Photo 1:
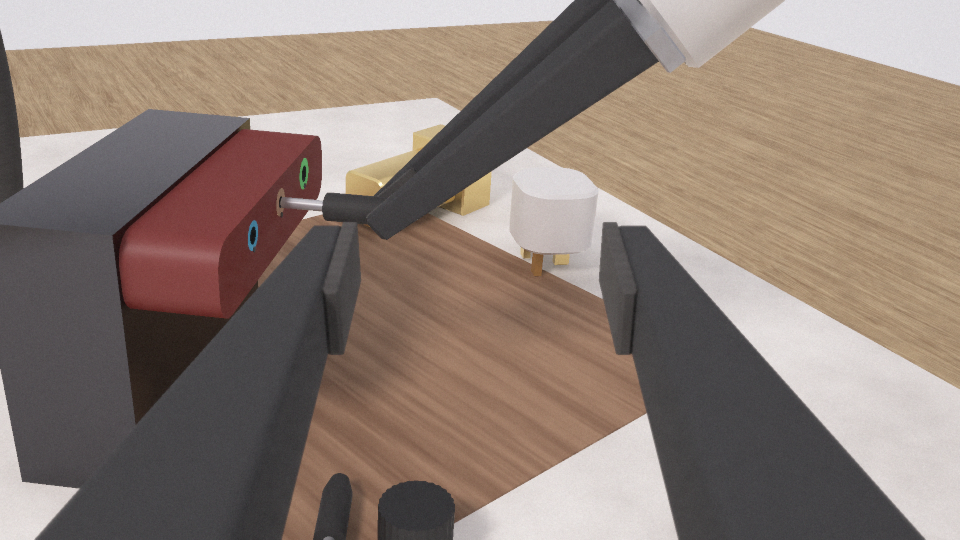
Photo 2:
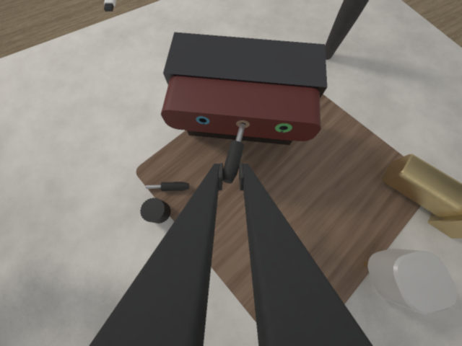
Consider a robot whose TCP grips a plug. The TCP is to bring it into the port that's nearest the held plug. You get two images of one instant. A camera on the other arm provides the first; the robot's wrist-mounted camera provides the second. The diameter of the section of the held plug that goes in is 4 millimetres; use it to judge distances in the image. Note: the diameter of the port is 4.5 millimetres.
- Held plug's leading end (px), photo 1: (281, 202)
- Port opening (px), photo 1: (280, 202)
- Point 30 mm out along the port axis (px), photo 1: (361, 209)
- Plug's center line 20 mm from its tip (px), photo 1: (332, 207)
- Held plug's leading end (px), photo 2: (242, 124)
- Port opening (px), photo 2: (242, 124)
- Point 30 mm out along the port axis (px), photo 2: (239, 160)
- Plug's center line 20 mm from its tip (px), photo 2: (236, 146)
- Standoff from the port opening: 0 mm
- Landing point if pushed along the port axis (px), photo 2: (242, 124)
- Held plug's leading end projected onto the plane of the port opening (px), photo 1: (280, 202)

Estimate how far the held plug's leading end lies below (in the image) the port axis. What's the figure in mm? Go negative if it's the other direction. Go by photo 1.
0

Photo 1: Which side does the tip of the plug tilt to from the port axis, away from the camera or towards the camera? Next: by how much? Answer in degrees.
9 degrees away

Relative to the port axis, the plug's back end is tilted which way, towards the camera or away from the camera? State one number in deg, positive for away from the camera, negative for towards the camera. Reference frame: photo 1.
-9

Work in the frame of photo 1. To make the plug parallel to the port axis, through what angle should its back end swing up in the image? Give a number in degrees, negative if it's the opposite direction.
0
